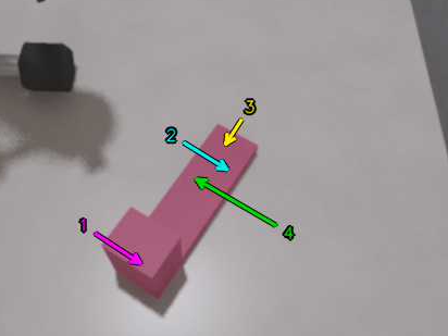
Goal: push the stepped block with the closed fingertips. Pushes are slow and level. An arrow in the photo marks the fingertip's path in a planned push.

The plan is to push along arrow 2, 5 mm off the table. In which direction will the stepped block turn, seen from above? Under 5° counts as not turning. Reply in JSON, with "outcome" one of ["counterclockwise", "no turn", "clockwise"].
{"outcome": "clockwise"}
